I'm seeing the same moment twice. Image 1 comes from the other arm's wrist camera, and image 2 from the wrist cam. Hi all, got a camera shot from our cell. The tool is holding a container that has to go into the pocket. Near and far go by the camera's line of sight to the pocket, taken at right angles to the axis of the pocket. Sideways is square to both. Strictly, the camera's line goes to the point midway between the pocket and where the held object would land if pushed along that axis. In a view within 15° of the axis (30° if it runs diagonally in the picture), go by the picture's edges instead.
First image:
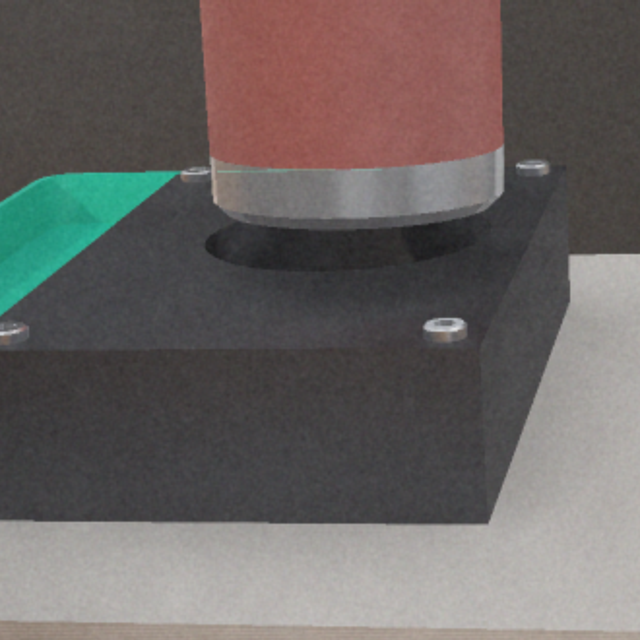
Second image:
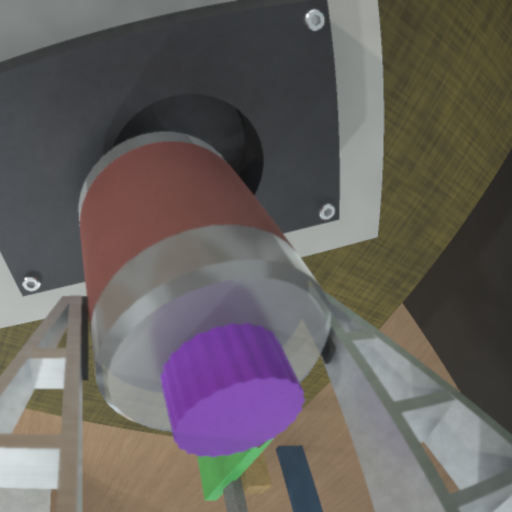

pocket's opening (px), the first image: [348, 234]
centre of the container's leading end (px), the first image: [359, 206]
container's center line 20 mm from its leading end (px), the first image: [353, 77]
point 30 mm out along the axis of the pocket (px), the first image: [334, 49]
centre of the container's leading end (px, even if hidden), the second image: [158, 204]
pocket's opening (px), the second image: [188, 171]
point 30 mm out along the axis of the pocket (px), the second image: [211, 223]
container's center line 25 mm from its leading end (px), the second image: [178, 254]
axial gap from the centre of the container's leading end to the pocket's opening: 7.3 mm
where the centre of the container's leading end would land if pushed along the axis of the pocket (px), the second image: [155, 193]
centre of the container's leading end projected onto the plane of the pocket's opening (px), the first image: [362, 250]
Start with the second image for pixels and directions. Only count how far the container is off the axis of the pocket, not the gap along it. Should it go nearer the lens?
Yes
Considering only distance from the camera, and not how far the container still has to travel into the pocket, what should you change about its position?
Move it closer to the camera
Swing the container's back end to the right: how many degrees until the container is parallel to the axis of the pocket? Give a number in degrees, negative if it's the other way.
-4
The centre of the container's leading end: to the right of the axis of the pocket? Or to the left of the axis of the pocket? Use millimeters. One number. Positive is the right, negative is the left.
-11.7
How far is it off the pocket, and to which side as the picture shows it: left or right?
11.7 mm to the left
